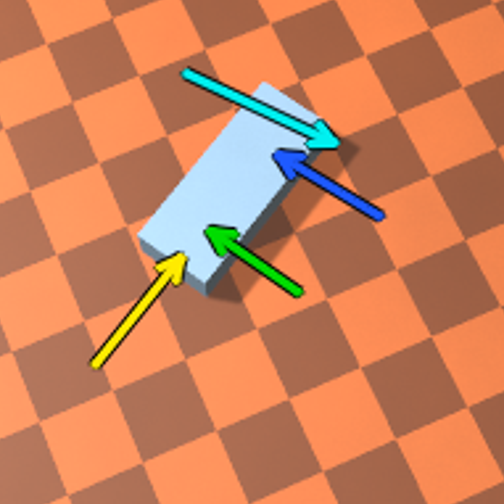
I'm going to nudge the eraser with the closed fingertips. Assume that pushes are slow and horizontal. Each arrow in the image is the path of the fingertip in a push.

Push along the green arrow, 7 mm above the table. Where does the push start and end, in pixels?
From (298, 292) to (211, 231)

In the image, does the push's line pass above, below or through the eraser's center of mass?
Below it

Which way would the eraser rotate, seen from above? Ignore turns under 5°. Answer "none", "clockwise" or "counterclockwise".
clockwise
